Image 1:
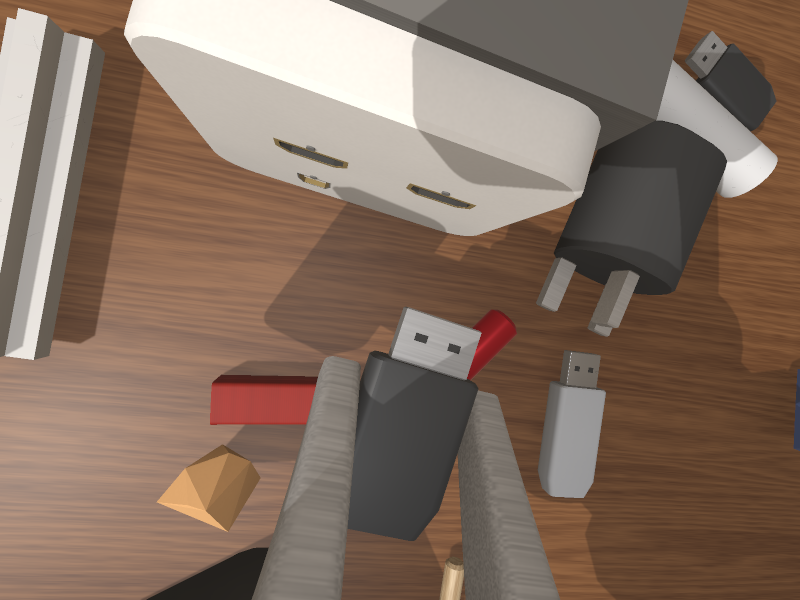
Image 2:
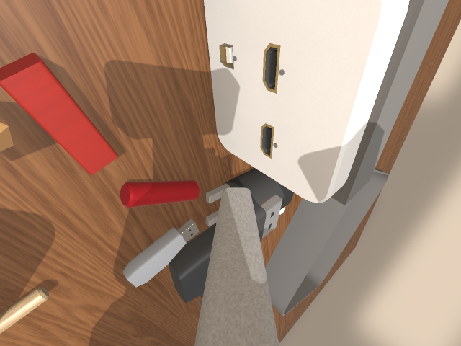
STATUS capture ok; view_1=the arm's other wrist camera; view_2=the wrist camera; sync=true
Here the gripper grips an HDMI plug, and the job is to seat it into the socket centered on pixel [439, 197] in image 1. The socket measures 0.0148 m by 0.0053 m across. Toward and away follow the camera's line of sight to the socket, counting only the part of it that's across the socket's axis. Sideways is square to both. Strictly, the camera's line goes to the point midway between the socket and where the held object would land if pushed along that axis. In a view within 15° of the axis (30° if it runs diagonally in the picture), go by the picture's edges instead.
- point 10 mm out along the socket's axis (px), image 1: (428, 237)
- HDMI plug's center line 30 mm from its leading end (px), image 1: (387, 482)
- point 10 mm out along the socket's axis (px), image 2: (251, 149)
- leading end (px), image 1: (441, 318)
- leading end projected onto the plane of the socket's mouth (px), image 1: (483, 163)
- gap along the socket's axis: 28.3 mm
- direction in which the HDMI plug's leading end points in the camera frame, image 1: [0.31, -0.95, 0.03]
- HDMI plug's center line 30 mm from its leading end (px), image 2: (201, 265)
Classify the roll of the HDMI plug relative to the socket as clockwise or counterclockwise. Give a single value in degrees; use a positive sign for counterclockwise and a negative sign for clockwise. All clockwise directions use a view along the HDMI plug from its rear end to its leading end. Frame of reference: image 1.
-2.7
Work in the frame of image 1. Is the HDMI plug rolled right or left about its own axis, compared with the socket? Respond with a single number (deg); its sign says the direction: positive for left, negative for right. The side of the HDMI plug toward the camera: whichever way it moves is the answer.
-2.7
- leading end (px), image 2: (274, 209)
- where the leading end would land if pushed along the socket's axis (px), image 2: (322, 169)
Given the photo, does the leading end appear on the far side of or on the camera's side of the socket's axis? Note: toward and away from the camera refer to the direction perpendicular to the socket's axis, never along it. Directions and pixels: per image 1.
camera's side
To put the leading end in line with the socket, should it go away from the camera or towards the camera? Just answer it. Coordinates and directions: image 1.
away
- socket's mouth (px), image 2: (266, 140)
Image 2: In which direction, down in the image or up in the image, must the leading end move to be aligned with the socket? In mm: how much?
up, 23.3 mm
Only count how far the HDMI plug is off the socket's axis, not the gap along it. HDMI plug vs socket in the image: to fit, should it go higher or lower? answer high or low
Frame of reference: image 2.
high
